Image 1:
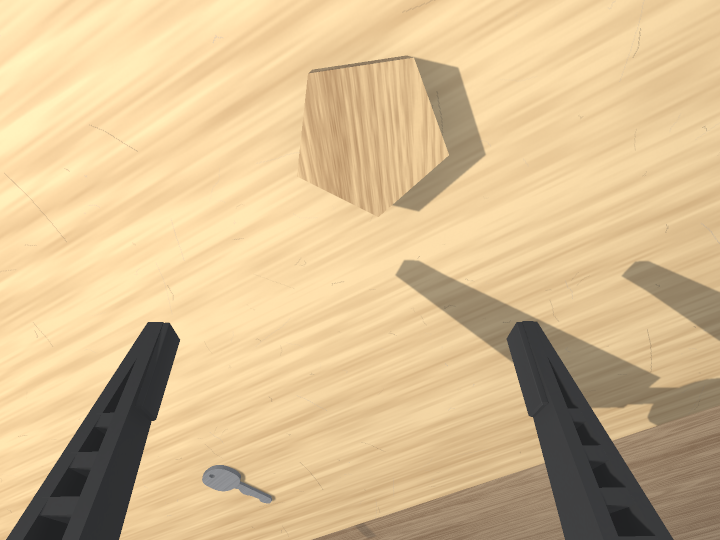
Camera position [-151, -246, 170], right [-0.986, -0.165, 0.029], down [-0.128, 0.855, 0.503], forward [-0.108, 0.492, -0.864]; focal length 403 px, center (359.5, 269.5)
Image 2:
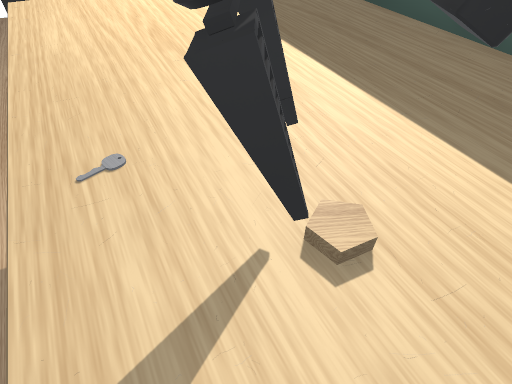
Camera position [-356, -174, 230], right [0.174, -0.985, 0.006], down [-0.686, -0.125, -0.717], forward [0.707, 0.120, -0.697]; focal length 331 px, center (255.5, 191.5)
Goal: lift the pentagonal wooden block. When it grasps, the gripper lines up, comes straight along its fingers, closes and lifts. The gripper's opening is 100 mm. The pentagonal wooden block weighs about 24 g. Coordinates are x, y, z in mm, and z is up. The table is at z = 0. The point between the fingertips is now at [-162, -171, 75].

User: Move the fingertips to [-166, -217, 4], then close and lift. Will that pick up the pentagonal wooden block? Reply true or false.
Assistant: true
